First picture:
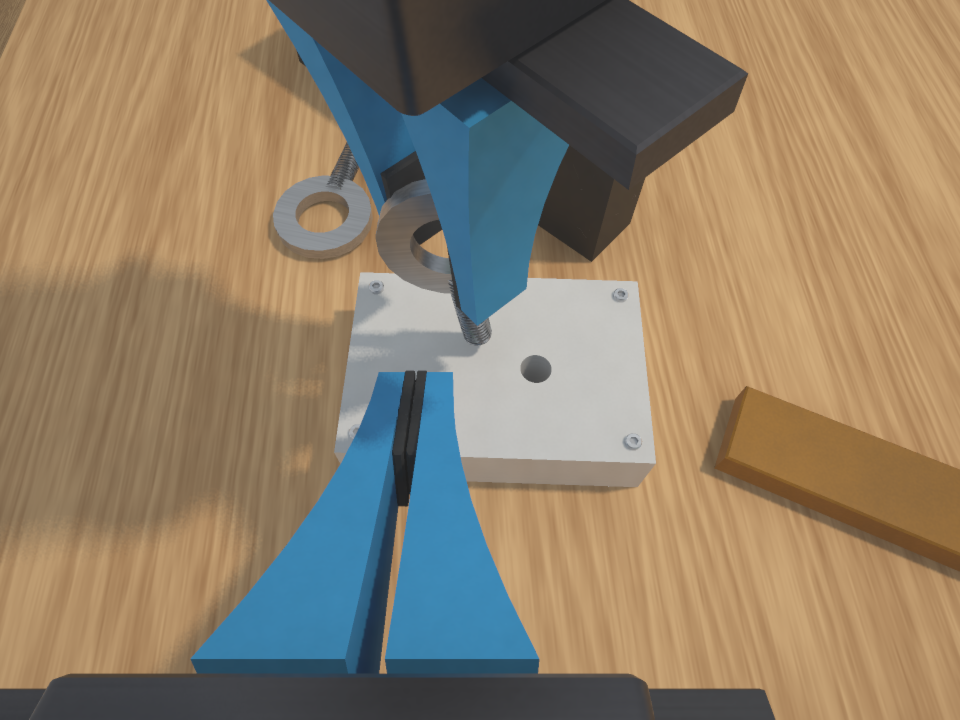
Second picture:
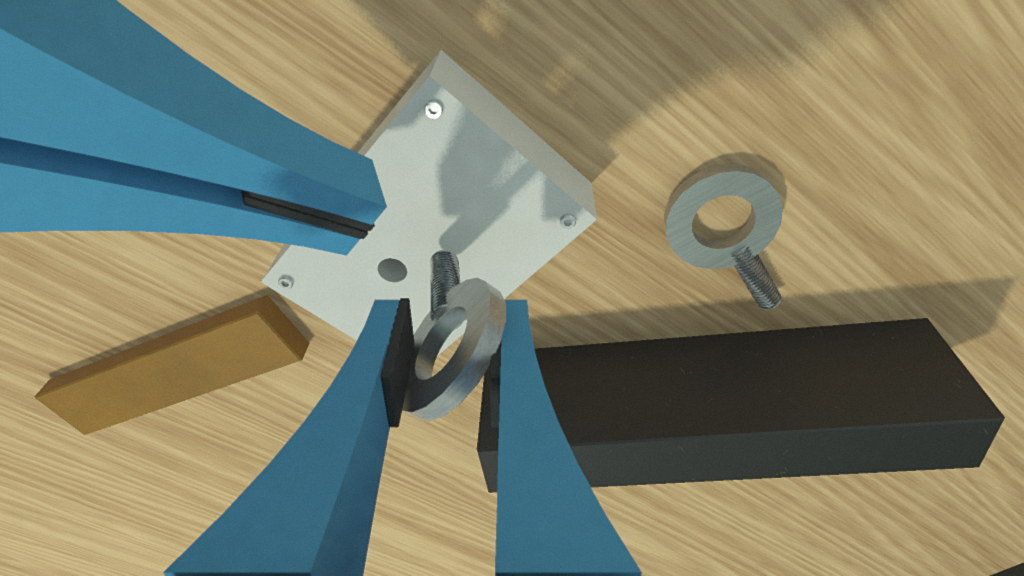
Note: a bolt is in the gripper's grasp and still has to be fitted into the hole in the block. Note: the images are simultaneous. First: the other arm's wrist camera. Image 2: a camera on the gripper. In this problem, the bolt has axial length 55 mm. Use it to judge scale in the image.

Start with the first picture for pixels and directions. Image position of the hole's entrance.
(535, 368)
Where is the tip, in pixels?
(477, 334)
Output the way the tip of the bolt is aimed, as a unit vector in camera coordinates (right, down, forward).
[0.15, 0.52, 0.84]
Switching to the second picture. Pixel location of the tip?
(444, 261)
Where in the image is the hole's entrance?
(392, 270)
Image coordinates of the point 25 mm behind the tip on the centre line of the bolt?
(447, 313)
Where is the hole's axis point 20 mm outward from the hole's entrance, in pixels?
(377, 314)
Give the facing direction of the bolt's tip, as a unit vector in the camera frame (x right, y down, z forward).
[-0.12, -0.54, 0.84]
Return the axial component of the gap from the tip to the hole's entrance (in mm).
5.4 mm
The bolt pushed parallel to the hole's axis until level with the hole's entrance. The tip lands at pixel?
(446, 250)
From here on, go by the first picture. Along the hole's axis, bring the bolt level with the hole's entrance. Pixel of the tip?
(477, 344)
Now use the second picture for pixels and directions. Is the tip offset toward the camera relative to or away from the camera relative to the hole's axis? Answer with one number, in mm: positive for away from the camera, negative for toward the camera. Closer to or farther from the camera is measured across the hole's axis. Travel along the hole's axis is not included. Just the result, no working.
-11.8
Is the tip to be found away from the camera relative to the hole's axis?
no
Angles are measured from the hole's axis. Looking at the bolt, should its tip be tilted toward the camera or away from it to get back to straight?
toward
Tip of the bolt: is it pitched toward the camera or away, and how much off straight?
Away, 7.2°
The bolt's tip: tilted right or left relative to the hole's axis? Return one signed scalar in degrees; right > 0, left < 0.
-7.1
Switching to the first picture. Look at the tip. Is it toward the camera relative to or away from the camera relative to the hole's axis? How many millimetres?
away, 5.9 mm
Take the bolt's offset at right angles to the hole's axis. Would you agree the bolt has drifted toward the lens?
No
